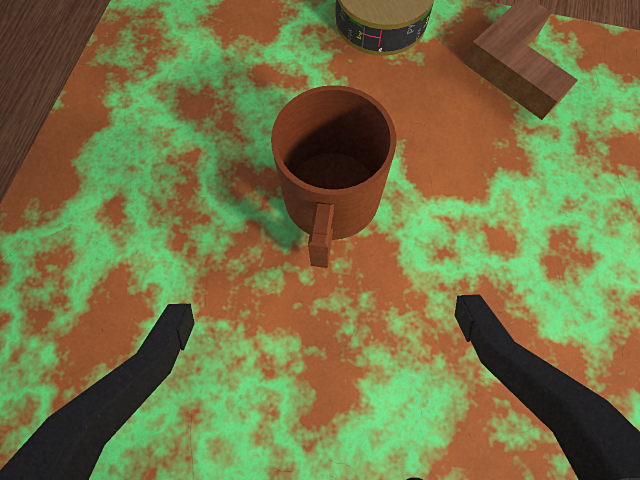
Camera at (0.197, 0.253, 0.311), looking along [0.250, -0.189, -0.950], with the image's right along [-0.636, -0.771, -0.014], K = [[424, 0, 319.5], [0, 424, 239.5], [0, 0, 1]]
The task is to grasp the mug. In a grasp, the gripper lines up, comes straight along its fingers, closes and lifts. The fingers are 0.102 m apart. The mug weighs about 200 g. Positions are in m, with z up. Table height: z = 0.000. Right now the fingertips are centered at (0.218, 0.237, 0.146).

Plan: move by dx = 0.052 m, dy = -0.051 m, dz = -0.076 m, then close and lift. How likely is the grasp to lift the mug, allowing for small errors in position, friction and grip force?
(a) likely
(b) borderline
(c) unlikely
b

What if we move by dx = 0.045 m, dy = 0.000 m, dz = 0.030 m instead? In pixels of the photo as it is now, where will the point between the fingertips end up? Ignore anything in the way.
(241, 197)

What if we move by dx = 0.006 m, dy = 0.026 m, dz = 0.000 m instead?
(261, 341)
